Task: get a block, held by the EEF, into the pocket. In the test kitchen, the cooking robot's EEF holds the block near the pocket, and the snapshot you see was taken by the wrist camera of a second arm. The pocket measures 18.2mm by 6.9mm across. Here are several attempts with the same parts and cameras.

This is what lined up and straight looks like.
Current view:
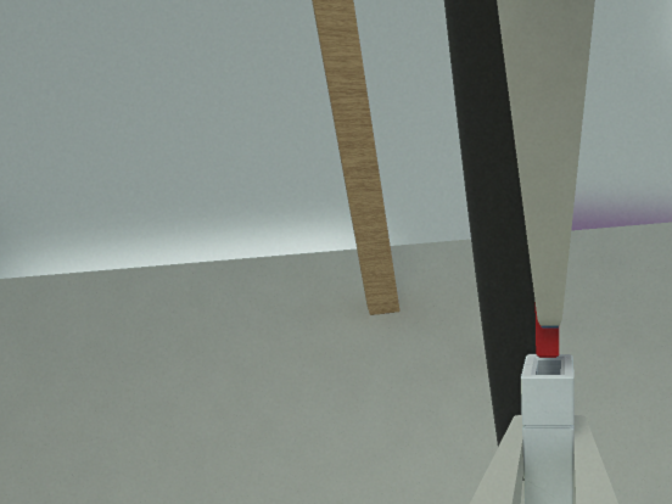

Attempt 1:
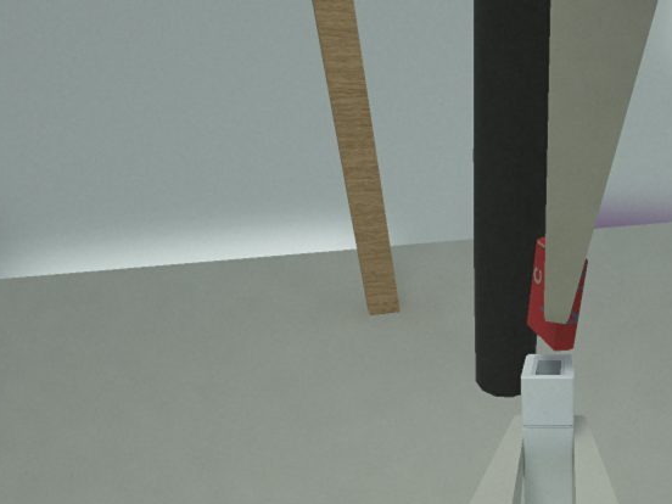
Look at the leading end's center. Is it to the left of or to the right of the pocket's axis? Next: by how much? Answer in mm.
right, 0.2 mm
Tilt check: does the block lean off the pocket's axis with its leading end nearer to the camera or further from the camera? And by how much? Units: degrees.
further, 10°
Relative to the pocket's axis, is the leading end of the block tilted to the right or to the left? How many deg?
left, 8°
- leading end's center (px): (549, 339)
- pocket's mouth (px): (548, 364)

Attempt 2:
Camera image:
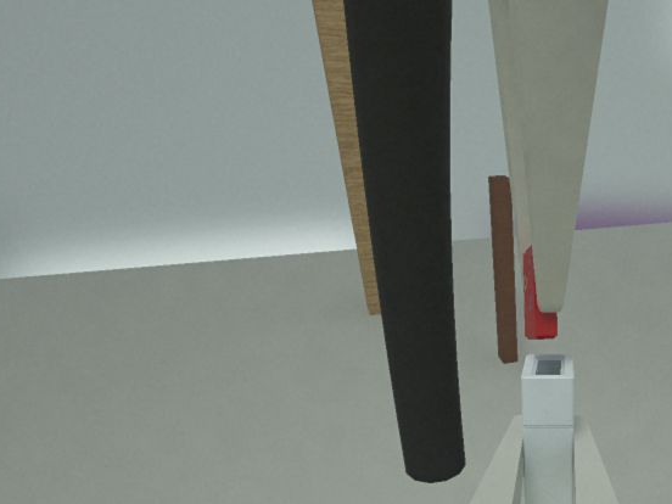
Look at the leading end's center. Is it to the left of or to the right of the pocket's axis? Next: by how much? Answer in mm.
left, 2.2 mm
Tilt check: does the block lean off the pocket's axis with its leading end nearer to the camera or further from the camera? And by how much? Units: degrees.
nearer, 12°
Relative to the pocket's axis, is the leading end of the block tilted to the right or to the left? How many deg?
0°
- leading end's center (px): (540, 339)
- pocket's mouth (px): (548, 364)

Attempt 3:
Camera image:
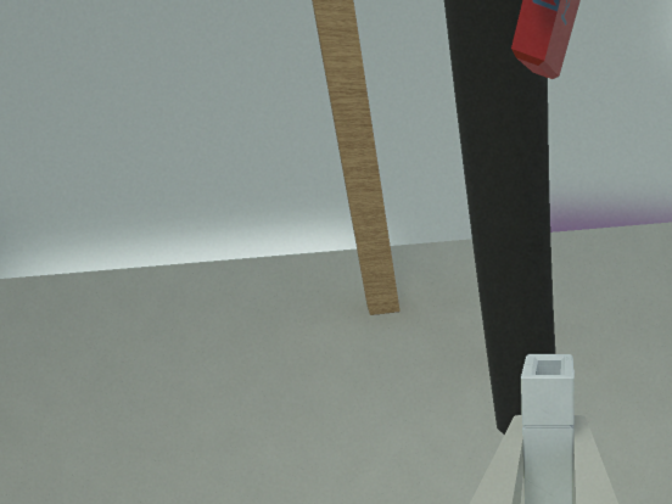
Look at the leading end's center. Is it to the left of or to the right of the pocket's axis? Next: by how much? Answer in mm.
left, 2.1 mm
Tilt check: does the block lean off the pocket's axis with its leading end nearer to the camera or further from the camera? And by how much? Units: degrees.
further, 6°
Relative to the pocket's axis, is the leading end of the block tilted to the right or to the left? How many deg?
left, 18°
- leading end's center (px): (535, 69)
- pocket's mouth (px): (548, 364)

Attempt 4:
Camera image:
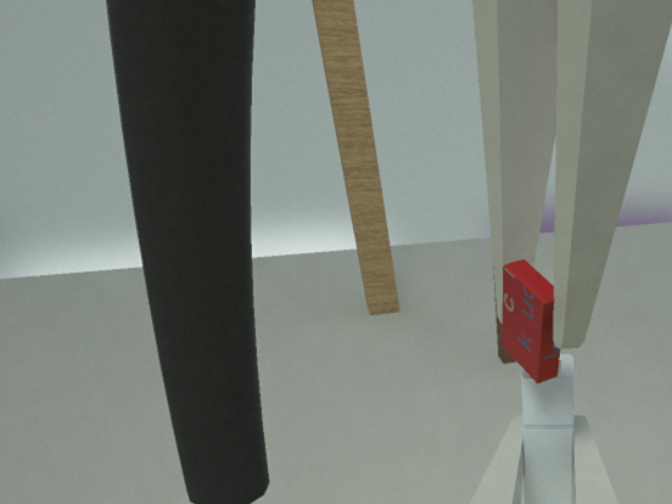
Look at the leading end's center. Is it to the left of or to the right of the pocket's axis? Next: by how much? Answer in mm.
left, 5.3 mm
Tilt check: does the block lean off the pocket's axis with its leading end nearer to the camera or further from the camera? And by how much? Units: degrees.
further, 25°
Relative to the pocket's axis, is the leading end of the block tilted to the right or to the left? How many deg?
left, 4°
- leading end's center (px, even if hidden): (528, 363)
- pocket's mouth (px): (548, 364)

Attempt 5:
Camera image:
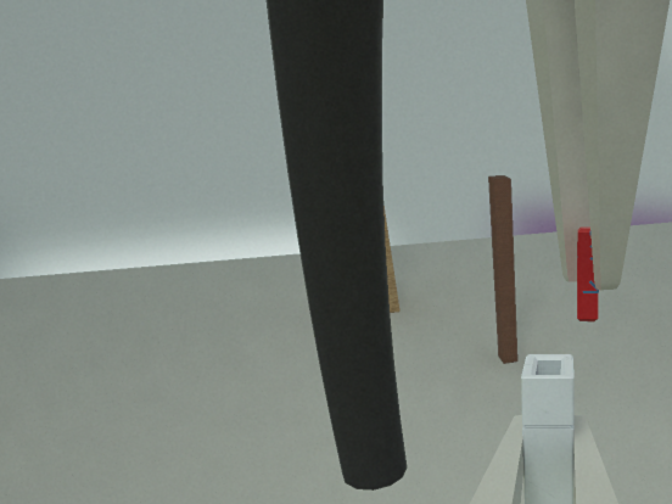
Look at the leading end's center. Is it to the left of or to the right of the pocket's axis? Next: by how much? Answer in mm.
right, 11.0 mm
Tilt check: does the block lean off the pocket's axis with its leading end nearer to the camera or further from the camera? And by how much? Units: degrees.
0°
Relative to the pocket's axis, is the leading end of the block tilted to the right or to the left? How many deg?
0°
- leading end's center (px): (586, 316)
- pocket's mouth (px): (548, 364)

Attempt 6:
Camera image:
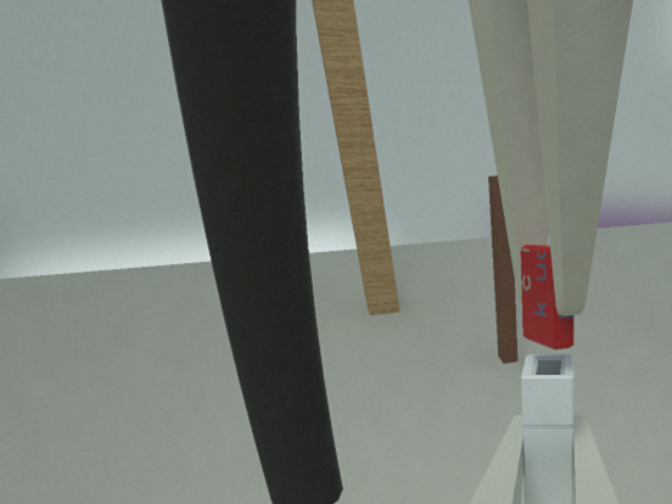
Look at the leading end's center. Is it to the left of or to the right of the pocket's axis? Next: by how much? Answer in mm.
left, 0.2 mm
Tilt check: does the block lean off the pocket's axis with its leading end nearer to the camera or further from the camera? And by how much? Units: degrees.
nearer, 1°
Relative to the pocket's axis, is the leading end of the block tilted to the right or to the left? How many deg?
0°
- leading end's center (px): (547, 343)
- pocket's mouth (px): (548, 364)

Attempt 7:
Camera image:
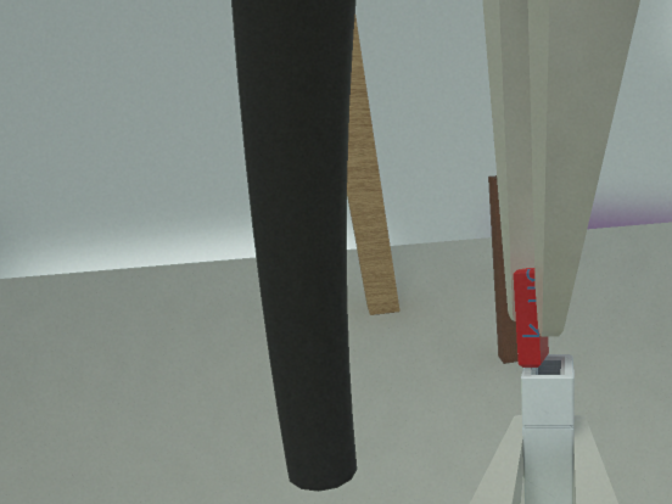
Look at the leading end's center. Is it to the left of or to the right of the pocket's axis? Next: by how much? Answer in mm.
left, 3.9 mm
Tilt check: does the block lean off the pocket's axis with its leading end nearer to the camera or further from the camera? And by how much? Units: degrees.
nearer, 4°
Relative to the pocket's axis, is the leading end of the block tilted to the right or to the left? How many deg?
right, 2°
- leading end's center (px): (534, 362)
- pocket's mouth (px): (548, 364)
